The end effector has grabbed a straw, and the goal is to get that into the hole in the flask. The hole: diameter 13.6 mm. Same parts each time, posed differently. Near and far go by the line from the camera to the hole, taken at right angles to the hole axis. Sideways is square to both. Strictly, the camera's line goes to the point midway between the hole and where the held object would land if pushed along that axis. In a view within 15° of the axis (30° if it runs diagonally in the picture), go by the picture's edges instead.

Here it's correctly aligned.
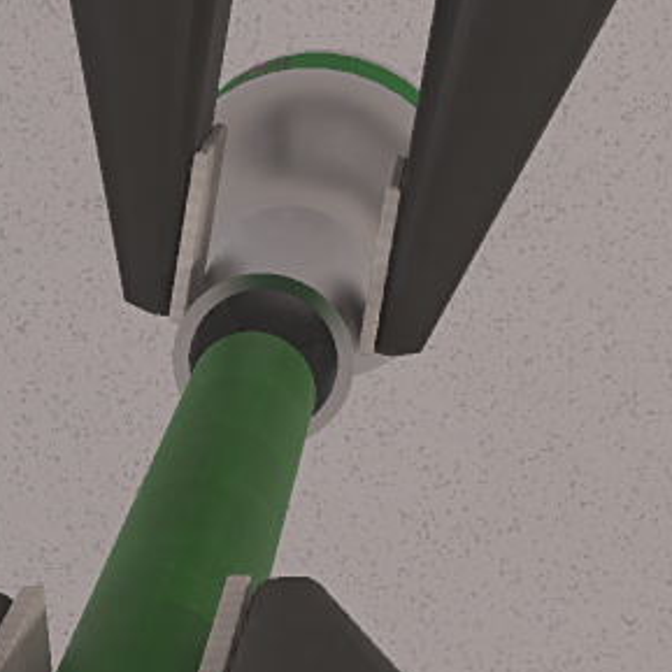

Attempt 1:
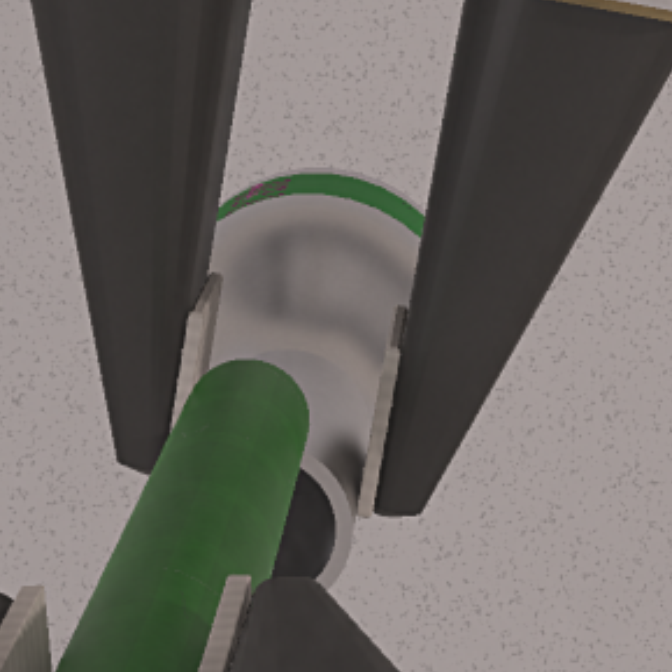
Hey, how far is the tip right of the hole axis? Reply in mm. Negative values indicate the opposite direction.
-3.9
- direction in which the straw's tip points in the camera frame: [-0.01, -0.18, 0.98]

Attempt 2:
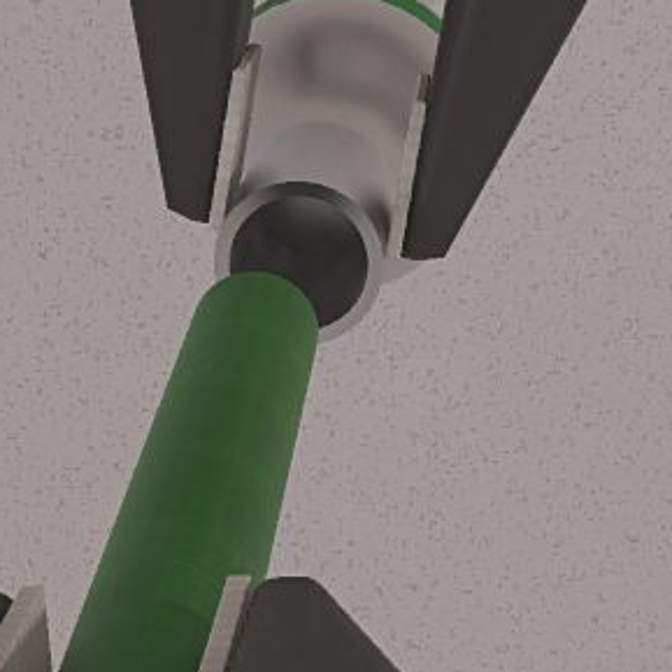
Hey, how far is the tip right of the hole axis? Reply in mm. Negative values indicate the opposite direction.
-1.6
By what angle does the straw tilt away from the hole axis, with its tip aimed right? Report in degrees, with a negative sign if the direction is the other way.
0
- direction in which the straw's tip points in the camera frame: [0.00, -0.30, 0.96]

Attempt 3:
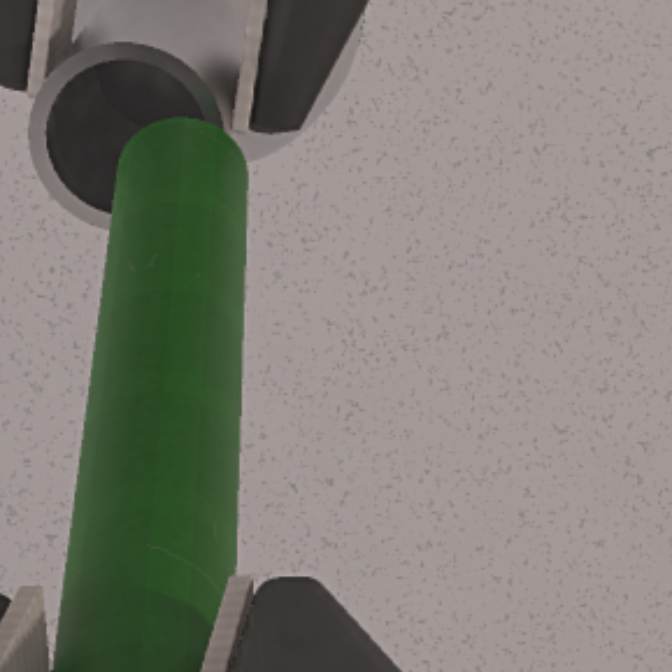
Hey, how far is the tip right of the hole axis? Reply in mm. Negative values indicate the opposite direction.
5.6
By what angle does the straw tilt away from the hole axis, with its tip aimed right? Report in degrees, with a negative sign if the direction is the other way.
-9
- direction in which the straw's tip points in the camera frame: [-0.08, -0.50, 0.86]

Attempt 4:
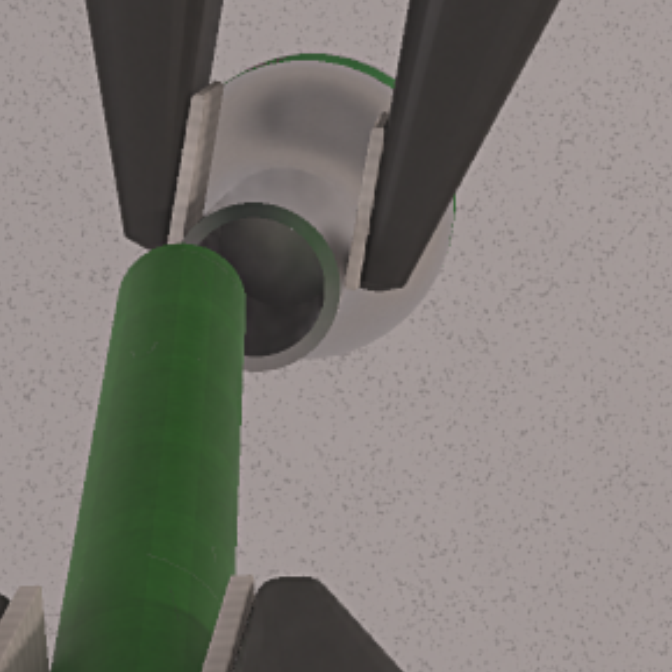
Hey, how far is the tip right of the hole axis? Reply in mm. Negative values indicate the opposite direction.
-3.6
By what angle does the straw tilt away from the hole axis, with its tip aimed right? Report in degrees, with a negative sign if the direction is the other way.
-5
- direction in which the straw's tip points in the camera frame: [-0.09, -0.33, 0.94]
